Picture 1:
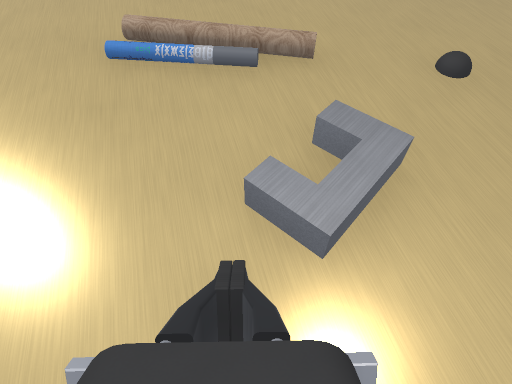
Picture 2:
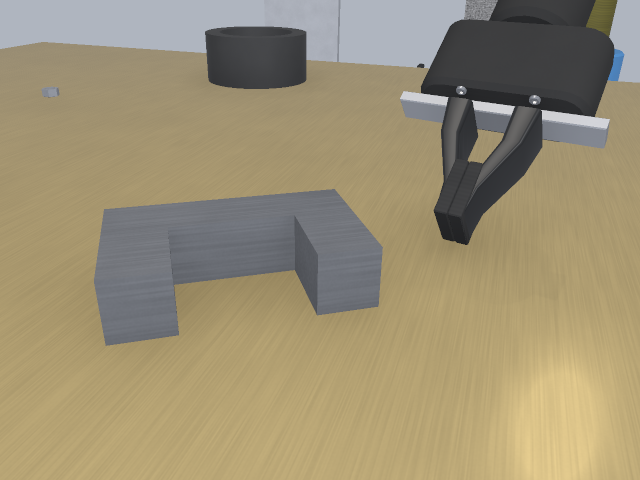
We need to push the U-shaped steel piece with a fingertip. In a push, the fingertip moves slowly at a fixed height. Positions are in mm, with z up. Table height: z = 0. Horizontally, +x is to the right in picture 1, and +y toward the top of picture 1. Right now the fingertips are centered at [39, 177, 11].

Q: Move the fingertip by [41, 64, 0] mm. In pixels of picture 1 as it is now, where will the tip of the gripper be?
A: [304, 185]

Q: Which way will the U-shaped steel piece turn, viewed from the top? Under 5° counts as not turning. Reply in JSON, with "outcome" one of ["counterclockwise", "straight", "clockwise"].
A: {"outcome": "clockwise"}
